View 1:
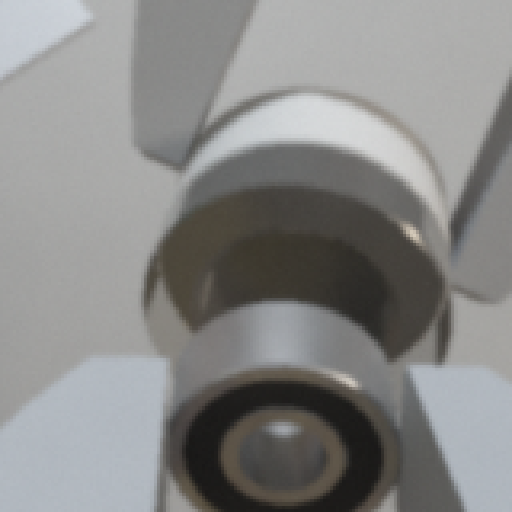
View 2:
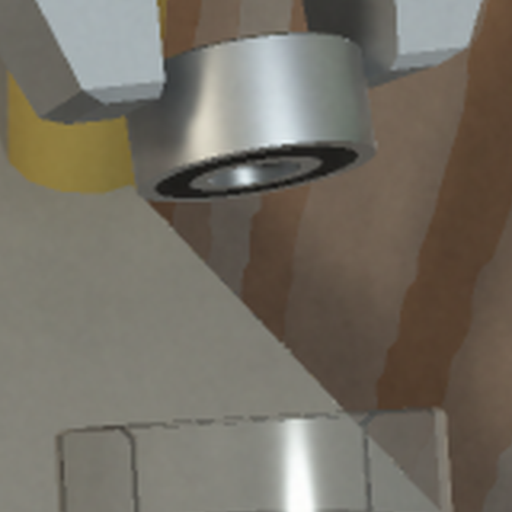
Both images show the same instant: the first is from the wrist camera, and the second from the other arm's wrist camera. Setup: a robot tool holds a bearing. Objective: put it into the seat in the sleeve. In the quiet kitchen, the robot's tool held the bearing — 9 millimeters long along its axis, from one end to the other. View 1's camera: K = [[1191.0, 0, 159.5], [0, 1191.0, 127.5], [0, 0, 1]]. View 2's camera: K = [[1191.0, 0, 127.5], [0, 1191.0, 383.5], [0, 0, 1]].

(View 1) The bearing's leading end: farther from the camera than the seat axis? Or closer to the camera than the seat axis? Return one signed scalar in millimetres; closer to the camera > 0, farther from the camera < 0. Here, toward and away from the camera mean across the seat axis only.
+6

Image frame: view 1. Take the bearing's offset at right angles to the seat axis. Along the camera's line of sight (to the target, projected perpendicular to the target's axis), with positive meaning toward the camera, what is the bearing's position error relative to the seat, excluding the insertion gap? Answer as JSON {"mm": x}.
{"mm": 6}

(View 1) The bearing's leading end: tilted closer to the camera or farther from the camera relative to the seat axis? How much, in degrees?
0 degrees

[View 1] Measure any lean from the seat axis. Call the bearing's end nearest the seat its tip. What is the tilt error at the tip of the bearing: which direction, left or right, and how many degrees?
Left, 5°
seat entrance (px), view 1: [293, 317]
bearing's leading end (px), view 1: [282, 392]
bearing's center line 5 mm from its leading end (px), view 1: [282, 428]
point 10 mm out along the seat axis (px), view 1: [285, 374]
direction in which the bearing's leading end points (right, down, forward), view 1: [0.09, -0.46, 0.88]
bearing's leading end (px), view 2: [255, 174]
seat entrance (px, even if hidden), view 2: [246, 420]
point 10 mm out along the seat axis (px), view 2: [239, 308]
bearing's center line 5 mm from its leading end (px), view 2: [246, 116]
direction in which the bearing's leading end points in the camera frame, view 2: [0.15, 0.99, -0.03]
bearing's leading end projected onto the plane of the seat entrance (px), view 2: [270, 417]
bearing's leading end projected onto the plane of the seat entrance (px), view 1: [300, 269]

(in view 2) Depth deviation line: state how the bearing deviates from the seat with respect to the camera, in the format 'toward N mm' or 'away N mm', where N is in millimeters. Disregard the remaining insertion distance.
toward 6 mm
